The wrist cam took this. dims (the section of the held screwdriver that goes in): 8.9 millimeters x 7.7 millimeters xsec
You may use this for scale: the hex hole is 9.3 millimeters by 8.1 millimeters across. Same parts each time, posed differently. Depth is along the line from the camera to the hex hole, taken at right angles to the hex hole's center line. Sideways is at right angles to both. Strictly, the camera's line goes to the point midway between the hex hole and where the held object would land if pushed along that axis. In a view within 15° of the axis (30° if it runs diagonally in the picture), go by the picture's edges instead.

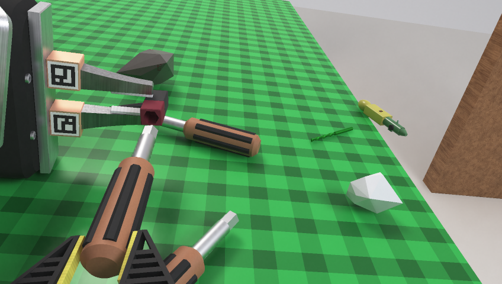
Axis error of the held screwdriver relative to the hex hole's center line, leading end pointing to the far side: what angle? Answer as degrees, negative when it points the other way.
0
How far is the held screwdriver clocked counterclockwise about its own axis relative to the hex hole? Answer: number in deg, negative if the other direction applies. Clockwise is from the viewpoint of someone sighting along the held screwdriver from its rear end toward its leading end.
9
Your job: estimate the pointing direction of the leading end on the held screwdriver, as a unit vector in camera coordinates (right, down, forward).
[-0.06, -0.51, 0.86]

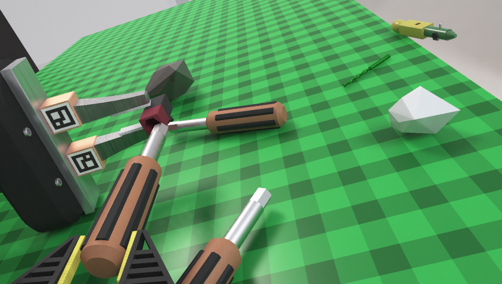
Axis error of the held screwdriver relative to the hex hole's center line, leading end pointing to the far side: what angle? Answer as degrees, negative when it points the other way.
-2
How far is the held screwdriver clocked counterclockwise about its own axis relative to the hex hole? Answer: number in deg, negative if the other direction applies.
2
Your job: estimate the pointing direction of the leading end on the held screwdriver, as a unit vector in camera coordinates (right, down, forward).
[0.02, -0.52, 0.85]

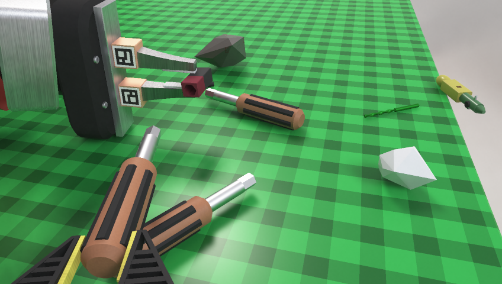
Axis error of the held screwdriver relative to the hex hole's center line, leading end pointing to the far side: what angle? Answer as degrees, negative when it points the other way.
14
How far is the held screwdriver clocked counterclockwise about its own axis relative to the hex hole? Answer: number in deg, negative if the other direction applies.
20
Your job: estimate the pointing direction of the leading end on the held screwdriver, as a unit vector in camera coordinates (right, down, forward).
[-0.04, -0.51, 0.86]

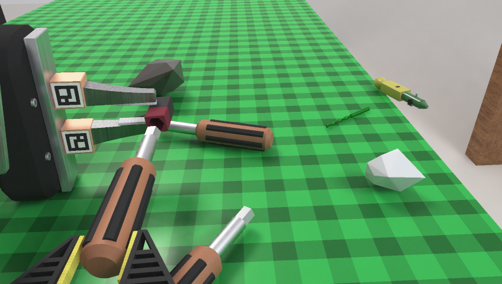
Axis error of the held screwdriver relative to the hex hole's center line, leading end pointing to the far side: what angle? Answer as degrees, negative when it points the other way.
0
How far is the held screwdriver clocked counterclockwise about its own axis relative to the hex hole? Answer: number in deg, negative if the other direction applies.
0
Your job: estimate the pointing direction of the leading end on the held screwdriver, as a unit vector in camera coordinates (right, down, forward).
[-0.04, -0.51, 0.86]

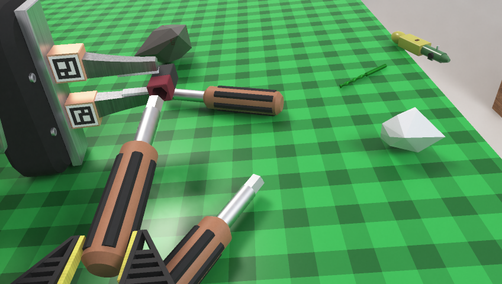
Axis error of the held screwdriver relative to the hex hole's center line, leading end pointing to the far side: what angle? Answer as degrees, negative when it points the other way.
-9
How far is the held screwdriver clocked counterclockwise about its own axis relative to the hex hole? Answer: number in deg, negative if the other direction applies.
-4
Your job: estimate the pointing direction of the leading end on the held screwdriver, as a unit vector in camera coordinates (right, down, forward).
[0.01, -0.70, 0.71]

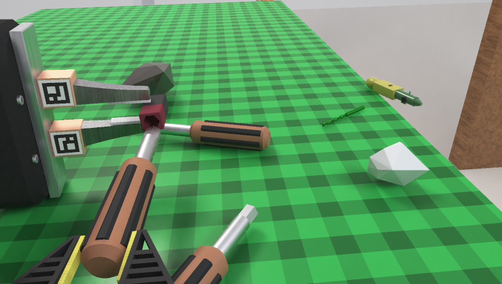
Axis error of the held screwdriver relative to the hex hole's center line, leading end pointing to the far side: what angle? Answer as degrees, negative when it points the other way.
-3
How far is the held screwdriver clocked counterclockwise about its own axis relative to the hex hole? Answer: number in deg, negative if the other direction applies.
19
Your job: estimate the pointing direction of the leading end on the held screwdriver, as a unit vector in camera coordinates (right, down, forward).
[-0.04, -0.51, 0.86]

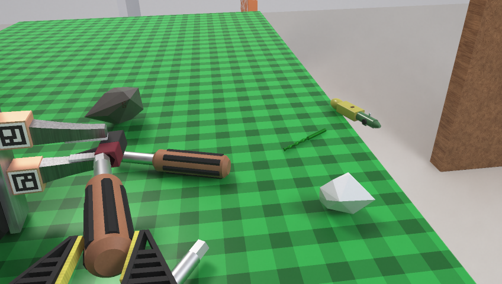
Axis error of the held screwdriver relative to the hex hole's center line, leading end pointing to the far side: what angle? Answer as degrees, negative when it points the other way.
14
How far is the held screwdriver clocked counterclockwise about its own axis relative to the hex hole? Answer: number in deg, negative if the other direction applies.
4
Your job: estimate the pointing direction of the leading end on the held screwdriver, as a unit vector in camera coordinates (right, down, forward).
[-0.39, -0.32, 0.87]

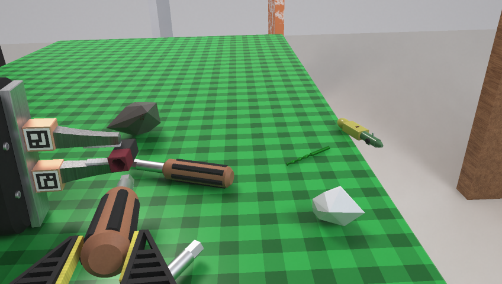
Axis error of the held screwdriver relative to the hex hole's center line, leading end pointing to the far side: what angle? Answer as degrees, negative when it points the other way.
19
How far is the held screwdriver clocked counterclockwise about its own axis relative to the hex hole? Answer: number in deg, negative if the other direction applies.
0
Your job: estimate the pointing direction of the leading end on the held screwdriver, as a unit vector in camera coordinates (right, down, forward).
[-0.25, -0.16, 0.96]
